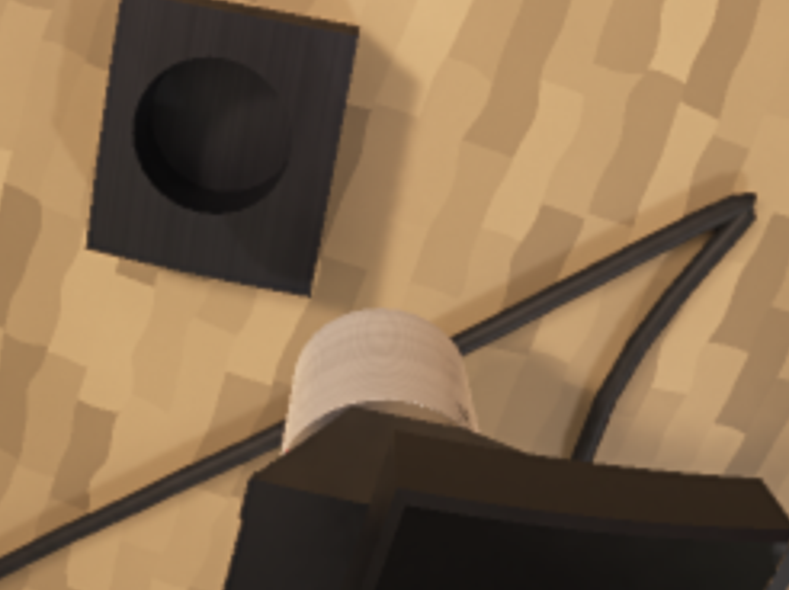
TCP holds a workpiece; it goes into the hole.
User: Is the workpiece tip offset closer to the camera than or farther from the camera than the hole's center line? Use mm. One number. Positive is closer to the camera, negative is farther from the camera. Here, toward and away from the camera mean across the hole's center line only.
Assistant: -27.0

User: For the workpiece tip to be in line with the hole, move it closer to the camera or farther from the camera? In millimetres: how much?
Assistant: 27.0 mm closer

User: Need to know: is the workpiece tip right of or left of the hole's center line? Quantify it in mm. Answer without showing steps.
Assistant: 35.0 mm right

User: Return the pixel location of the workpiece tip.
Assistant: (380, 383)

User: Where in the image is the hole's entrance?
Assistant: (211, 137)

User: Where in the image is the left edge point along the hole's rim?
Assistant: (134, 116)

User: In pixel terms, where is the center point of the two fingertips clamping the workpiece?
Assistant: (370, 535)

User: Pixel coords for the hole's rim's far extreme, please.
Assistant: (194, 211)

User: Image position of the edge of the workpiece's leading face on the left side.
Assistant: (296, 365)

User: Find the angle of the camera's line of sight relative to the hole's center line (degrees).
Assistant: 16

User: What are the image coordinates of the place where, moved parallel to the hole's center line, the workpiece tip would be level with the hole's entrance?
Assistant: (378, 331)

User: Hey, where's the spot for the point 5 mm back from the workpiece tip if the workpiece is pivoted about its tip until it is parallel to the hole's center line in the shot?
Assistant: (380, 398)
